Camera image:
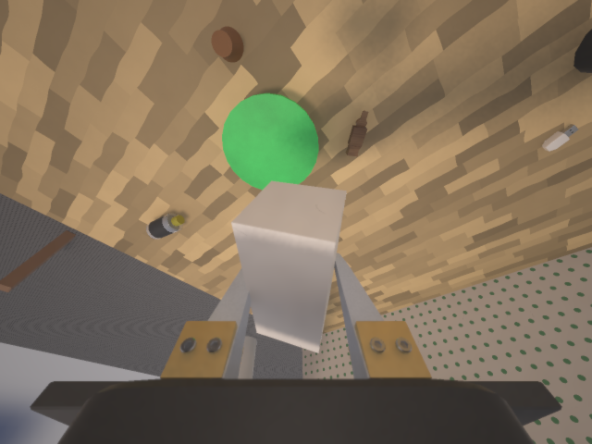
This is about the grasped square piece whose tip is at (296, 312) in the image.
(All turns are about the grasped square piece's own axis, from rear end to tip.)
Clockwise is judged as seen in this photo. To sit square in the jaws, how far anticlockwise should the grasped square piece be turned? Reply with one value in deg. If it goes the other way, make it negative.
17
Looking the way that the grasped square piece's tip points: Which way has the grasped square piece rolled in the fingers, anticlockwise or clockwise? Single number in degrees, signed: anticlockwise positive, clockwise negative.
-17
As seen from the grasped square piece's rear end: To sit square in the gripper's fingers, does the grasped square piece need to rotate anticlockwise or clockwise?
anticlockwise
